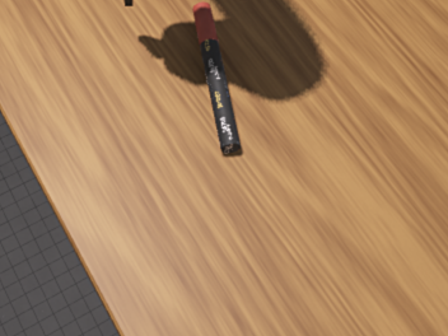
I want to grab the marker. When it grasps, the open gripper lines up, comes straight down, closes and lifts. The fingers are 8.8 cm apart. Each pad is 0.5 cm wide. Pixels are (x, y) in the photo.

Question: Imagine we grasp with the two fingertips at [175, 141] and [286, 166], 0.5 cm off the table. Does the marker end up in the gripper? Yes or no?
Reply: No
